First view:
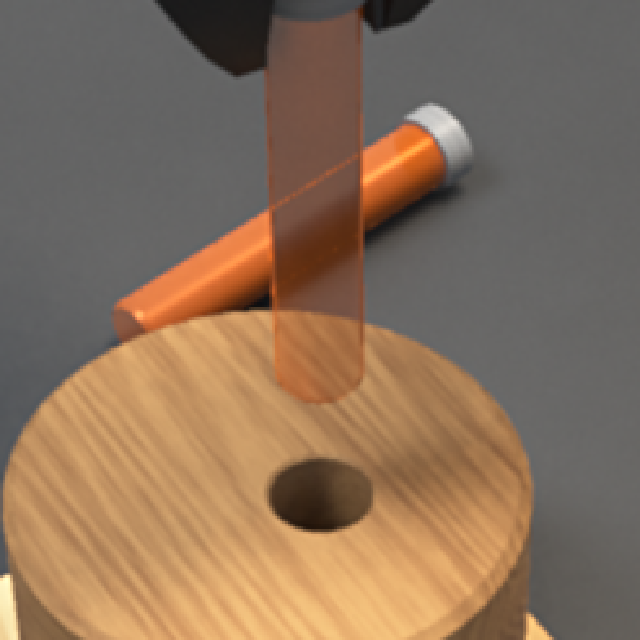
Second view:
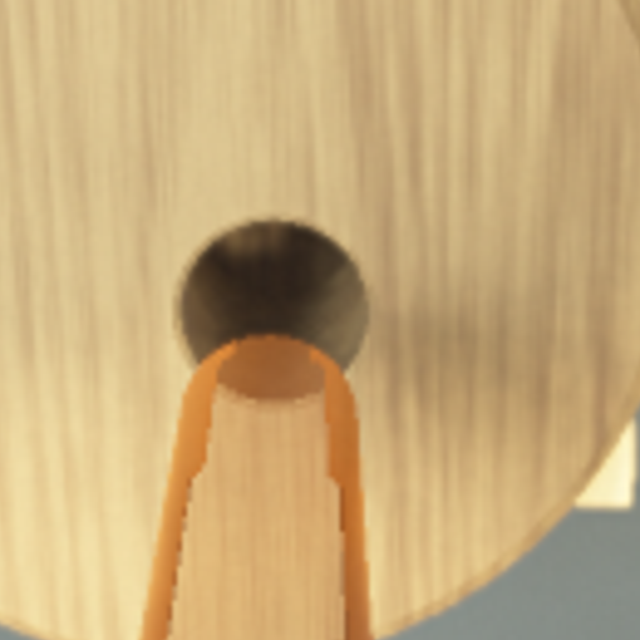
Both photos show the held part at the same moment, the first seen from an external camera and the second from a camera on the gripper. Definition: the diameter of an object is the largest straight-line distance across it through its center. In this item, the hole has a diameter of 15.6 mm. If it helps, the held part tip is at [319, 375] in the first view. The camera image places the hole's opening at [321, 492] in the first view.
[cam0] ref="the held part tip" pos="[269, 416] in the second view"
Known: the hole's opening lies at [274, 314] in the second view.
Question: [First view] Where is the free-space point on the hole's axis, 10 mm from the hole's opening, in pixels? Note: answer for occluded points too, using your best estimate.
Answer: [319, 445]
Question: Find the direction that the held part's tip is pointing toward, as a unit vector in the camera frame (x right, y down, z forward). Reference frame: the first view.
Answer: [0.11, 0.72, 0.68]
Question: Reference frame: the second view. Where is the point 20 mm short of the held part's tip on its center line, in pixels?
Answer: [263, 522]
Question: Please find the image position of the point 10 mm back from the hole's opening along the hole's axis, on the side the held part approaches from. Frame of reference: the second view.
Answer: [271, 350]
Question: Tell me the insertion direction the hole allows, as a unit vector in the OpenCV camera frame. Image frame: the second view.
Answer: [0.02, -0.36, 0.93]
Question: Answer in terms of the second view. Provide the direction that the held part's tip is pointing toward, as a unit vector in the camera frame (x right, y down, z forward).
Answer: [0.02, -0.36, 0.93]
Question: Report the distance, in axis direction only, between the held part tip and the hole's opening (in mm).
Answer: 24.5
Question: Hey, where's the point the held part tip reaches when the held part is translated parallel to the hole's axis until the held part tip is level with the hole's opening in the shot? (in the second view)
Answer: [275, 319]
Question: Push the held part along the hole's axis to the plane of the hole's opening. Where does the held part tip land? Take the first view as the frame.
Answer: [322, 493]
